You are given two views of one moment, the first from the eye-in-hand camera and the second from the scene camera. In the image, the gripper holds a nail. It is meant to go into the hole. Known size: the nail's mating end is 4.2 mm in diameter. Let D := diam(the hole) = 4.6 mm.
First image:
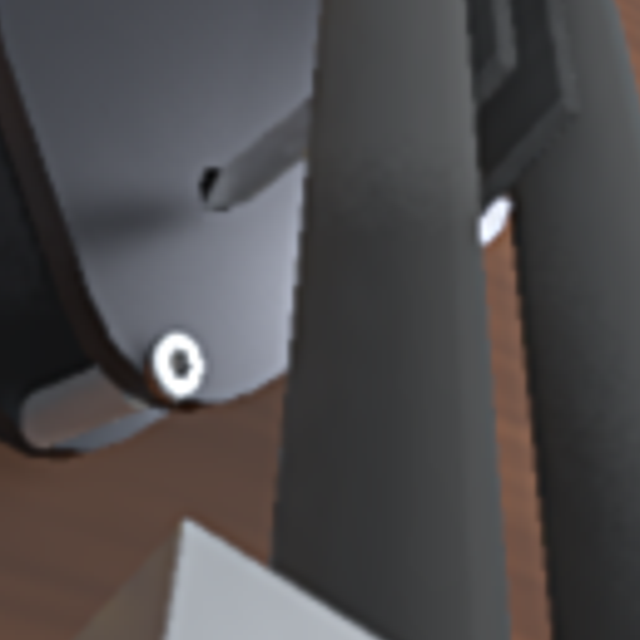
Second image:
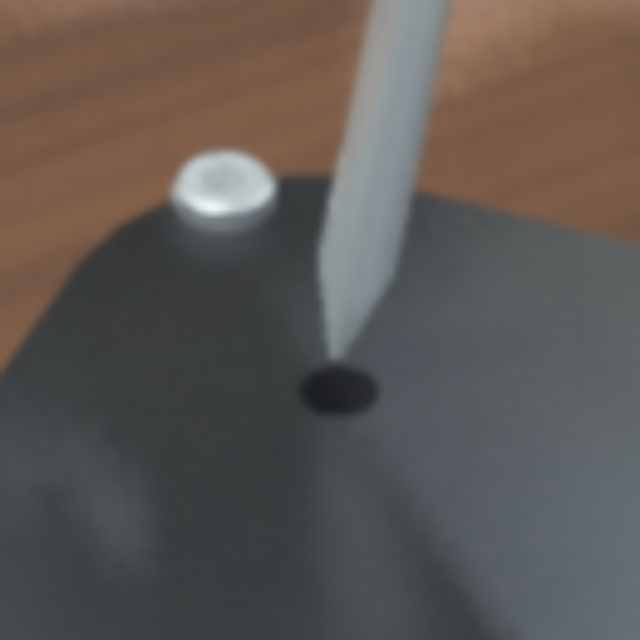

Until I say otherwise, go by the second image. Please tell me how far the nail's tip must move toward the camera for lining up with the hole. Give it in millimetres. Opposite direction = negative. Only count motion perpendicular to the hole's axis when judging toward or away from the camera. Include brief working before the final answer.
The second image: tip at [336, 356], hole at [339, 391]
The first image: tip at [205, 209], hole at [216, 189]
Let g be the gap along the axis, d the offset away from the second image's camera, and s the offset to the right in the second image
s ≈ -0.2 mm
In the second image it looks 1.9 mm out along the axis: 0.79 g + 0.62 d = 1.9
In the first image it looks -1.7 mm out along the axis: 0.7 g - 0.67 d - 0.26 s = -1.7
Solving: g = 0.2 mm, d = 2.8 mm
So: 2.8
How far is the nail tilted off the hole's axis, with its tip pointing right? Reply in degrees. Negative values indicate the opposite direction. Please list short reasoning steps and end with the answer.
Tip at [336, 356]
20 mm back along its center line: [401, 59]
If it were straight, that would be at [337, 60]
The difference has a component of 63.5 px right
At about 18.53 px/mm, that's 63.5 / 18.53 = 3.4 mm
Its tail end leans asin(3.4 / 20) = 10° that way, so its tip points left
So: -10
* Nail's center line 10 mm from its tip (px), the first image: [258, 166]
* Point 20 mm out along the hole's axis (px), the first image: [352, 124]
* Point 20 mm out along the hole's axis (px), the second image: [340, 95]
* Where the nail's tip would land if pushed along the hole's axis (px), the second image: [336, 359]
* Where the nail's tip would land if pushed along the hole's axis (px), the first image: [203, 209]
